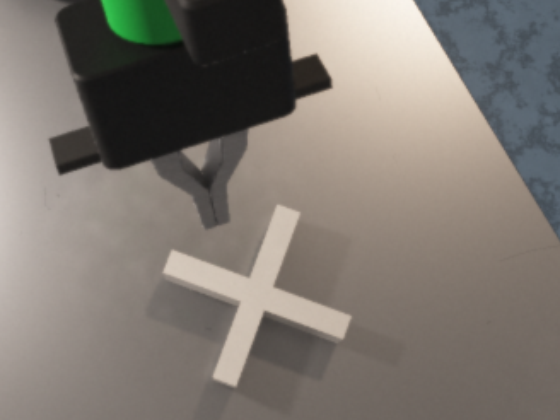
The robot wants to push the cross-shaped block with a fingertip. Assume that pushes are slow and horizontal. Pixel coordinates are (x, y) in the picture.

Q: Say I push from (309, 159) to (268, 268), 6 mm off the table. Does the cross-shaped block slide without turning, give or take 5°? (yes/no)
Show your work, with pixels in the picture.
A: In the picture, it goes mostly down.
The center of mass is at (255, 297).
The push's line passes through the center of mass.
Pushing down, through the center of mass, slides it with almost no turn.
Answer: yes
